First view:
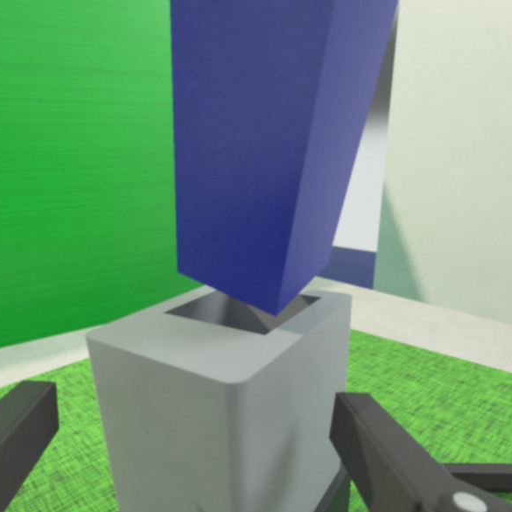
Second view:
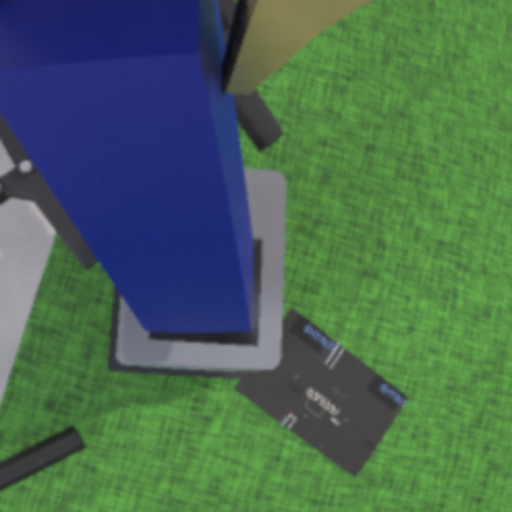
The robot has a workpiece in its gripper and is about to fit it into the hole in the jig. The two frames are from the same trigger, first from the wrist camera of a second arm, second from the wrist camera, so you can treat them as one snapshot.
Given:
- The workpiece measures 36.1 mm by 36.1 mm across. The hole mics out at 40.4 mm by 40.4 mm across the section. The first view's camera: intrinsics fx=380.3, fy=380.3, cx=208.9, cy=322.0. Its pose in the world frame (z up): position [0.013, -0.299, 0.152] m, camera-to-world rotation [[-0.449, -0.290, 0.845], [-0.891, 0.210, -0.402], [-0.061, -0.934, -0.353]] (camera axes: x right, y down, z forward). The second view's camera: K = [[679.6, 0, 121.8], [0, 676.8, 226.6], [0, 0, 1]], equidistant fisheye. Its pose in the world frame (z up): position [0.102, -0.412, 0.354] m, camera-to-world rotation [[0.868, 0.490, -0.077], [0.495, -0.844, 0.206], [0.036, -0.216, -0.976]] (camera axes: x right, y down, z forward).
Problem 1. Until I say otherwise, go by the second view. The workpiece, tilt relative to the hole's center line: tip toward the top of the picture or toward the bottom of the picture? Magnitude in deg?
13.3° down

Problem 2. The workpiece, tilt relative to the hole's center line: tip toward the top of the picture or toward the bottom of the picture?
down

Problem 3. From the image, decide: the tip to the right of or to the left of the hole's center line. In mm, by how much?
4.6 mm left

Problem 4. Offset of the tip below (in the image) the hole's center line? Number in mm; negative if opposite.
-0.5

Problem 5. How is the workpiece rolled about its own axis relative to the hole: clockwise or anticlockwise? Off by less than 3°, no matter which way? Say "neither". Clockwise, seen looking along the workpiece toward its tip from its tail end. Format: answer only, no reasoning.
neither

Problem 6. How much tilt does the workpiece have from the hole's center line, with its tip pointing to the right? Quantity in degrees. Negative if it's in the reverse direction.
15.0
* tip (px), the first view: x=254, y=268
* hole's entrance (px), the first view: x=243, y=304
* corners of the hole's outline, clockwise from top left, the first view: x=162, y=312, x=229, y=284, x=322, y=297, x=265, y=335
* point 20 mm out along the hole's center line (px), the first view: x=242, y=247
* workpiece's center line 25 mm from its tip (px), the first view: x=263, y=193
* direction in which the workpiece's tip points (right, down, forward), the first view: [-0.03, 0.76, 0.65]
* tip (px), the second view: x=200, y=282
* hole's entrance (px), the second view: x=207, y=288
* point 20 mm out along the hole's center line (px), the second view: x=216, y=280
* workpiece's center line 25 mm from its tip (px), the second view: x=190, y=253
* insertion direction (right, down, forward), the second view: [-0.04, 0.22, 0.98]
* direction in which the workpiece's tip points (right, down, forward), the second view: [0.22, 0.43, 0.87]
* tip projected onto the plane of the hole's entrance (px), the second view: x=194, y=287
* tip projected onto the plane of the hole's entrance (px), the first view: x=255, y=307

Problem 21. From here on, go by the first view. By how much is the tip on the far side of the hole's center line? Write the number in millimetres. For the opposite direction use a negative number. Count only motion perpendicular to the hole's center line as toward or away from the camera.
-2.7
